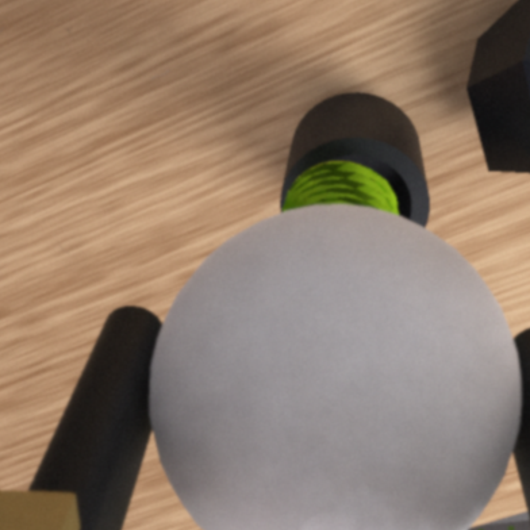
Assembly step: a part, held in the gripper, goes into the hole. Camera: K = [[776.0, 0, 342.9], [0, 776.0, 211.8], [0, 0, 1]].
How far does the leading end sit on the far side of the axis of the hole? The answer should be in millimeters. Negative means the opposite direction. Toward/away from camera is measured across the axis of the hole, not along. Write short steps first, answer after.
Leading end at (340,210), hole at (354,207)
Gap along the axis ≈ 7.1 mm
Pushed straight in, it lands at (340,196)
Its miss has a component of 10.5 px towards the camera
Scale that way ≈ 3.83 px/mm
Offset = 10.5 / 3.83 = 2.7 mm
Answer: -2.7
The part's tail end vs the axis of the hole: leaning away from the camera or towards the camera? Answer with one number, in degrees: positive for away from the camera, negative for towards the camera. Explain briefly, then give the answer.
Leading end at (340,210)
50 mm back along its center line: (336,349)
If it were straight, that would be at (333,346)
The difference has a component of 2.1 px away from the camera
At about 4.83 px/mm, that's 2.1 / 4.83 = 0.4 mm
Its tail end leans asin(0.4 / 50) = 0° that way
Answer: 0
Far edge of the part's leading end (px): (338,255)
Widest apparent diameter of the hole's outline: 114 px
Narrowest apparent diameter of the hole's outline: 101 px
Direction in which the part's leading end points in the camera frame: [0.01, -0.47, 0.88]
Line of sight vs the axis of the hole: 27°
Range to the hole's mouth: 18.2 cm
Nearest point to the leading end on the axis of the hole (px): (354,221)
